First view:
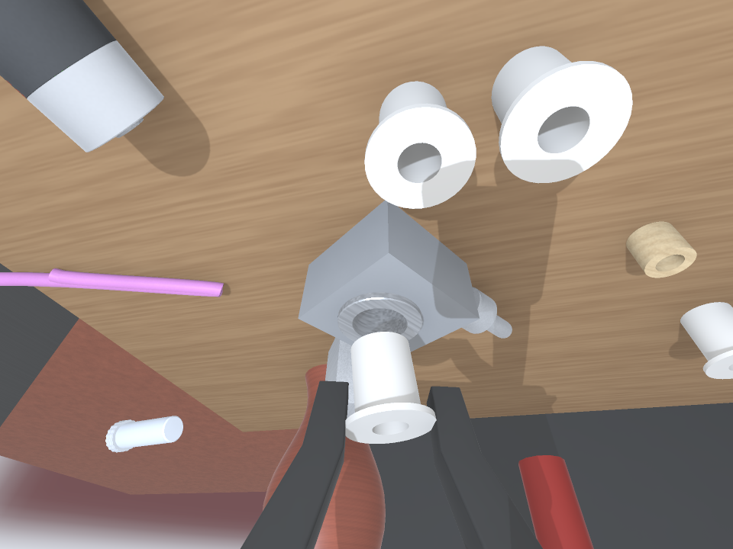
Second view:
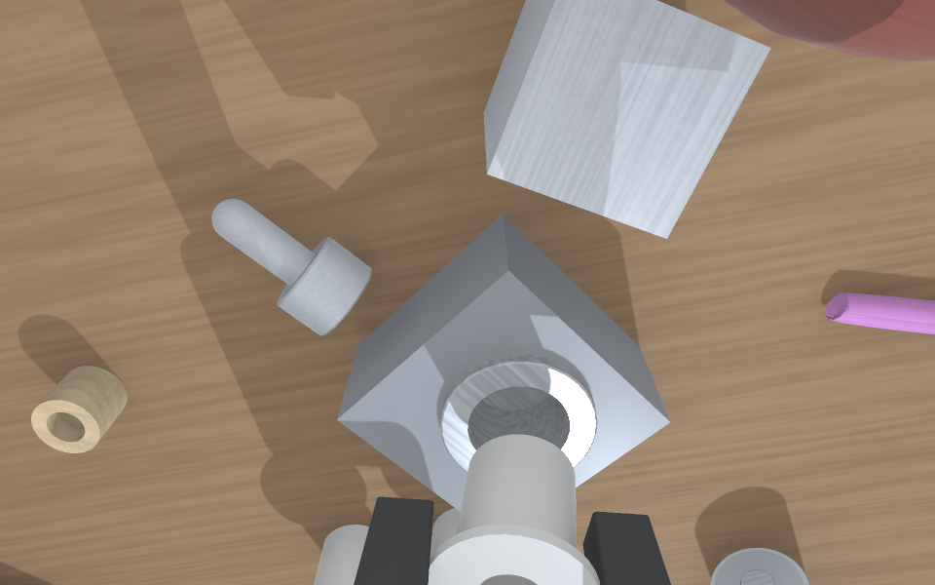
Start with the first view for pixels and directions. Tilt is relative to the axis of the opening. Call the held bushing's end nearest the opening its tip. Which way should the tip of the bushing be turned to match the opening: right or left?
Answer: Right
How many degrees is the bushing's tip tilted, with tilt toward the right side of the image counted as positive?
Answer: -7°
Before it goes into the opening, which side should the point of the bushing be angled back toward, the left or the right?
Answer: It should be angled back toward the right.
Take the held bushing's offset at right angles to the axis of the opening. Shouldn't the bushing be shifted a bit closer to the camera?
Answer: No
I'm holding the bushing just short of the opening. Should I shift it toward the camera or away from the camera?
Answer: I should shift it away from the camera.
